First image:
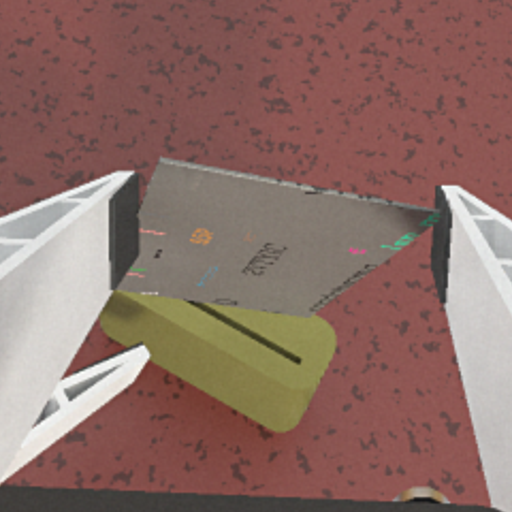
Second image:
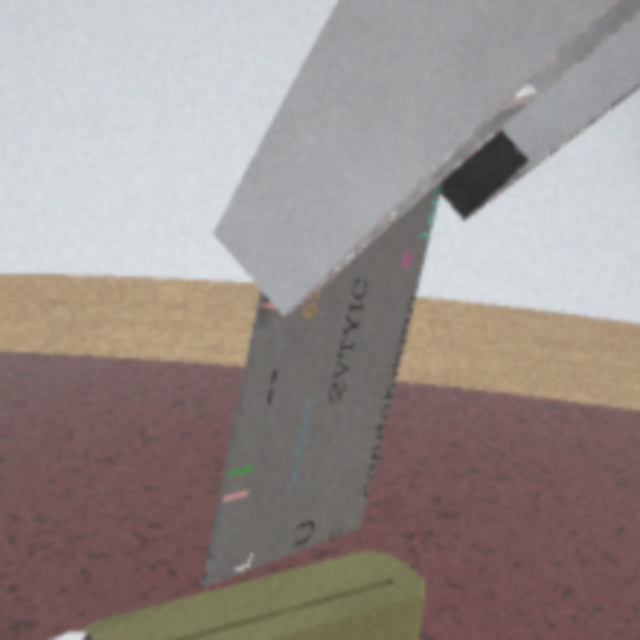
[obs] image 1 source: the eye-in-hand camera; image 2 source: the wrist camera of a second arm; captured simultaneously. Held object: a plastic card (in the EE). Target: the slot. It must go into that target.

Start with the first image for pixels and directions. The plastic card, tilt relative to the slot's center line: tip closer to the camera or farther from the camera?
Farther

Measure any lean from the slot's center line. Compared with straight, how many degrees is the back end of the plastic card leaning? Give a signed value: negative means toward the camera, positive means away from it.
-5°

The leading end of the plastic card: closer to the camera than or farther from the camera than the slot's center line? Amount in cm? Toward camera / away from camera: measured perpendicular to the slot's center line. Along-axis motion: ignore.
Closer, 0.2 cm

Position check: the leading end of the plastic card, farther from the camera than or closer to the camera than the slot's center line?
Closer

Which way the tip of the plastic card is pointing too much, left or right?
It points too much to the left.

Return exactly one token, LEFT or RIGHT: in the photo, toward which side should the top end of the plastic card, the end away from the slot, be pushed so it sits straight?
LEFT

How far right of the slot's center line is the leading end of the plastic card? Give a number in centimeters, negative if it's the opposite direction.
-0.1

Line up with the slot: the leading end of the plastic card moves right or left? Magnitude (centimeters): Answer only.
Right, 0.1 cm

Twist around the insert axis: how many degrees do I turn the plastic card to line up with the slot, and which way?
25°, clockwise

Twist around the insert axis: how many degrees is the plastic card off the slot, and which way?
25°, counterclockwise
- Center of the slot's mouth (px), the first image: (214, 313)
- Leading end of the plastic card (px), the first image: (211, 302)
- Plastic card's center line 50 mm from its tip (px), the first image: (259, 246)
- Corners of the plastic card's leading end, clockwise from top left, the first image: (112, 286), (304, 314), (303, 317), (112, 289)
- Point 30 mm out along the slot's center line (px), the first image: (217, 274)
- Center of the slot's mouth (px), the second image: (282, 611)
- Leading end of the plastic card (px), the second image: (289, 553)
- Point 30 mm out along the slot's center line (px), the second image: (287, 476)
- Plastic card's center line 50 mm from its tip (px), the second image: (347, 300)
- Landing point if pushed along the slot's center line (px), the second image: (287, 617)
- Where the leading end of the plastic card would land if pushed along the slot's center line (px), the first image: (209, 320)
